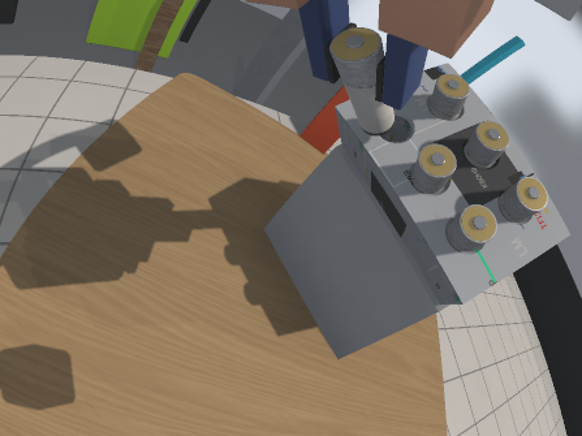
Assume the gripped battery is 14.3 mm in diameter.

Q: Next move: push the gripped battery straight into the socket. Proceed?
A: No. Swing the gripped battery's back end 7° to the right and 6° away from the viewer, pivoting on its tip. Shift the gripped battery 7.3 mm to the right and 1.6 mm away from the viewer. Then push it straight in.
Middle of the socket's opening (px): x=394, y=127
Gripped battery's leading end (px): x=377, y=121
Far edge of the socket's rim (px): x=395, y=113
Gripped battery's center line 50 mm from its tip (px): x=355, y=43
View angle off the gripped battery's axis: 29°
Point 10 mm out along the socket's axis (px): x=396, y=114
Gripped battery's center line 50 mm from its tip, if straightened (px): x=380, y=31
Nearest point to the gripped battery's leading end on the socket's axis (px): x=395, y=120
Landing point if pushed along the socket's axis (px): x=377, y=128
